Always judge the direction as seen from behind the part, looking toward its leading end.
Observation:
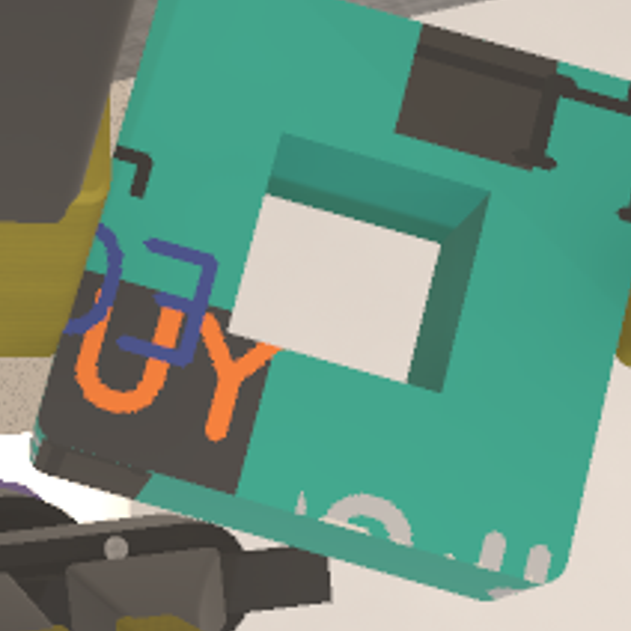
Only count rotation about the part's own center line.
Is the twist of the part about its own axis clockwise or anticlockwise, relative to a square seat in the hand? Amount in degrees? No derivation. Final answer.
Clockwise, 16°
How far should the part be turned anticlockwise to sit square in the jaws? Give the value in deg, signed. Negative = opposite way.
16
